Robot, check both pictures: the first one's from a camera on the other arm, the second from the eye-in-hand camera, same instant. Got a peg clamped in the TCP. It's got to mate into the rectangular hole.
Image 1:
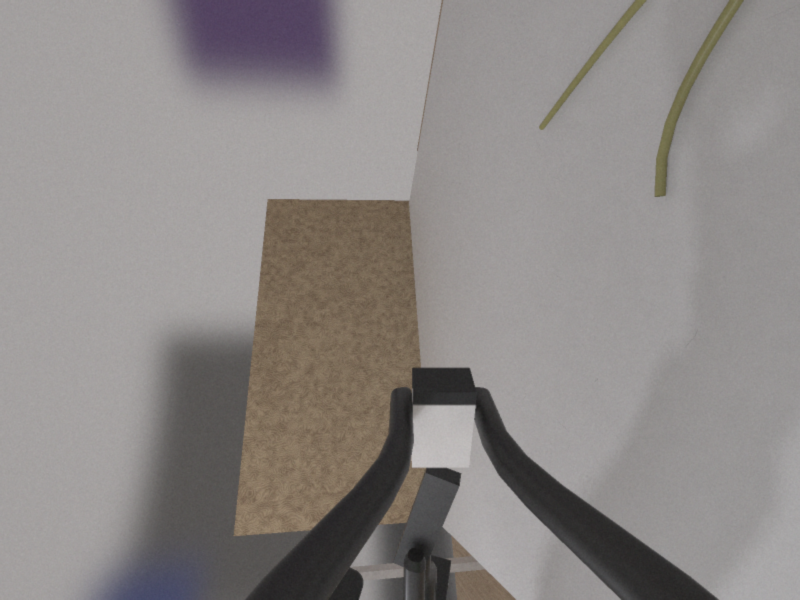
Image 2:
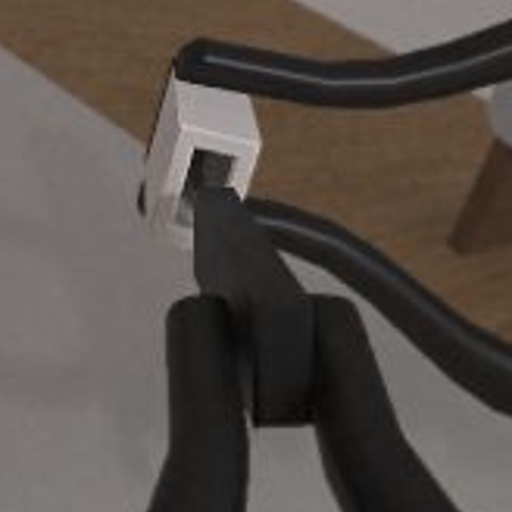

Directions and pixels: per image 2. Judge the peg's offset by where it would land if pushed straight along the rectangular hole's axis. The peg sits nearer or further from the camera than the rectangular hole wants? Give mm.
Further, 1.9 mm.

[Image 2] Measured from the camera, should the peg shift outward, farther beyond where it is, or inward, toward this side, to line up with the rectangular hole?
Inward

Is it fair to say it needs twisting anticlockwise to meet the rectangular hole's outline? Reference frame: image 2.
No

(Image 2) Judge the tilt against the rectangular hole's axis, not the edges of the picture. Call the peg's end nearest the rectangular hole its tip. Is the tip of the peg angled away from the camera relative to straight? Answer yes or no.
yes

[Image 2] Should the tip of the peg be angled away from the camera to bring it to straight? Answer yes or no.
no

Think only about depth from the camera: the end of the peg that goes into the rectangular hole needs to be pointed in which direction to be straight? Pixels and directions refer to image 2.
Toward the camera

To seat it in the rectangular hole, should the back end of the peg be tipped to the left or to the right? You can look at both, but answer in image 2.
left

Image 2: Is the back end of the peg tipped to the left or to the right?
right

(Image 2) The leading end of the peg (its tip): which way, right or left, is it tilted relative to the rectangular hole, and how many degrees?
Left, 5.2°
